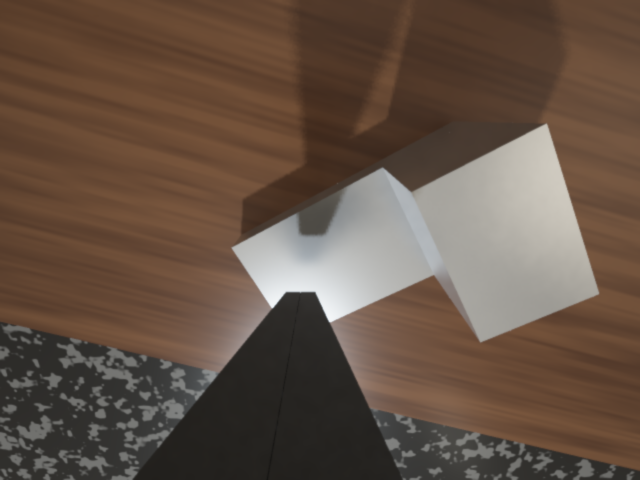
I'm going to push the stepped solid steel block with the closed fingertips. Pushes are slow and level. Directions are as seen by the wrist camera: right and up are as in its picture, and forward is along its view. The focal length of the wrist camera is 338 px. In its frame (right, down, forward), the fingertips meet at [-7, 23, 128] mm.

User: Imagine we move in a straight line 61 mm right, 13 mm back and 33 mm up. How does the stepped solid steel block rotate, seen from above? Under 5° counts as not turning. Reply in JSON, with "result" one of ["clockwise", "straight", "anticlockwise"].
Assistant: {"result": "straight"}
